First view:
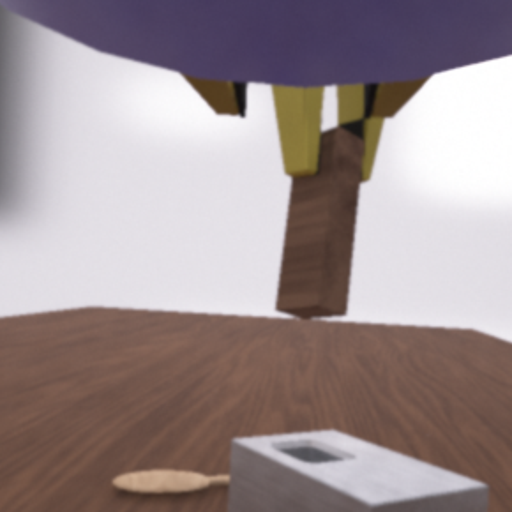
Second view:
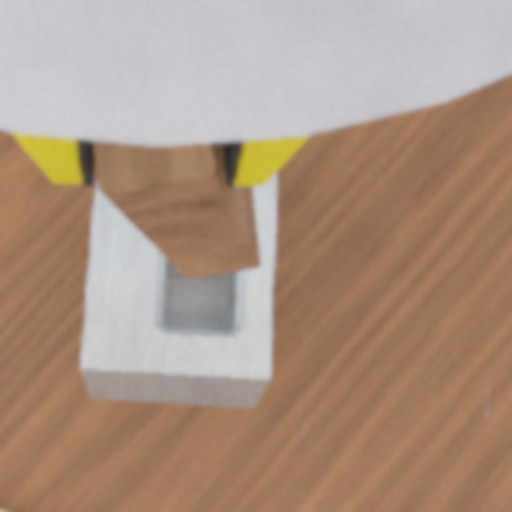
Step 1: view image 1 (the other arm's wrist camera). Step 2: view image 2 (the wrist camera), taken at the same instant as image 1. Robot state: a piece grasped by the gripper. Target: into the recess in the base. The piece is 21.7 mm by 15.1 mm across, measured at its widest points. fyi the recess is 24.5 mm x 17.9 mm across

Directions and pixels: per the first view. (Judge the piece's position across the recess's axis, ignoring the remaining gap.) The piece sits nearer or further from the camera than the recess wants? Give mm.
Further, 2.6 mm.

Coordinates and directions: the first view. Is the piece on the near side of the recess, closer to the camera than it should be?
No

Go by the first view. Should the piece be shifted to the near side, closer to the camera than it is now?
Yes

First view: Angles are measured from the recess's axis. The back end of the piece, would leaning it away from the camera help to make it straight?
No

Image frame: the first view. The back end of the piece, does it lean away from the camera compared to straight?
Yes

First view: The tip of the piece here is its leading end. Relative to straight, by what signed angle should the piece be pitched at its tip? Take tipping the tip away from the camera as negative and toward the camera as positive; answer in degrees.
-15°

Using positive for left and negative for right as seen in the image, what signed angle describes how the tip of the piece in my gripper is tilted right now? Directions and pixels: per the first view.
3°

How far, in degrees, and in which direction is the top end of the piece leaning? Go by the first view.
3° to the right

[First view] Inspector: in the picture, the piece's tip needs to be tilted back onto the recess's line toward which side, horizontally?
Right

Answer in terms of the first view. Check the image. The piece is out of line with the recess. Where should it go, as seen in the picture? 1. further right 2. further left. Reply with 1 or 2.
1

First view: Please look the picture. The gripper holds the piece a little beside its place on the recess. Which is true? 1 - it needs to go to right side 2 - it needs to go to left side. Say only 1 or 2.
1
